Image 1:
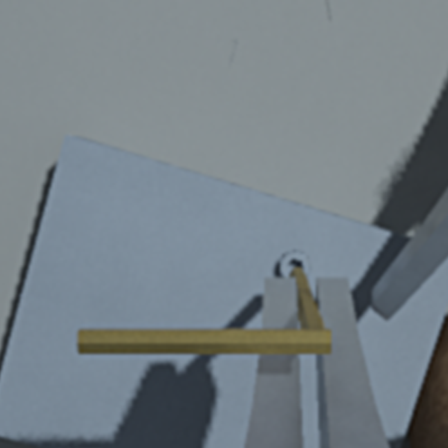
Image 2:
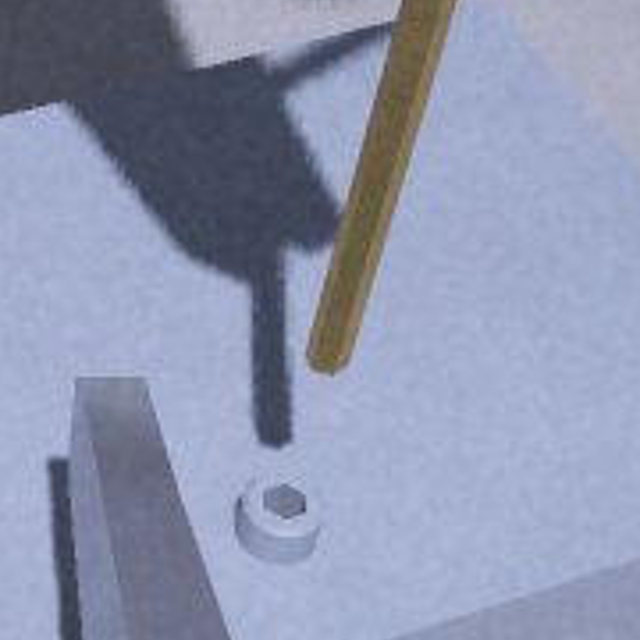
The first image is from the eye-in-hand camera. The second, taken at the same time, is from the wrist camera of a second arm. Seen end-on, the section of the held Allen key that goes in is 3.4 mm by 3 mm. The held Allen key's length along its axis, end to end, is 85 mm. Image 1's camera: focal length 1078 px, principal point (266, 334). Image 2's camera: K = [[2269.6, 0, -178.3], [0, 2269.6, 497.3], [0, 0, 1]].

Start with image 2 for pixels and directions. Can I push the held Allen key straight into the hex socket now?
Not yet. Roll the held Allen key 17 degrees clockwise, as seen from its back end. Then guide it straight in.
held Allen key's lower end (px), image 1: (297, 274)
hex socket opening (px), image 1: (295, 267)
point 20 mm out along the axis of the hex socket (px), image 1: (297, 276)
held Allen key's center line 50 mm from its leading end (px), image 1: (306, 306)
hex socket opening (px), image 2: (284, 501)
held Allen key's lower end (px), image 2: (325, 361)
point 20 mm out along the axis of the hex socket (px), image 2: (333, 332)
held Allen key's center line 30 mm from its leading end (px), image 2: (414, 52)
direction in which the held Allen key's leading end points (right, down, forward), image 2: [-0.03, 0.64, 0.77]
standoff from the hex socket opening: 16.9 mm
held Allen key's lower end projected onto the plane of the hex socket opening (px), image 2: (285, 502)
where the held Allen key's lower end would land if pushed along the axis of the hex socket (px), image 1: (295, 267)

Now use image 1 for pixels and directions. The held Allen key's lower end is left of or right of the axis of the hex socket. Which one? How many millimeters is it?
0.0 mm
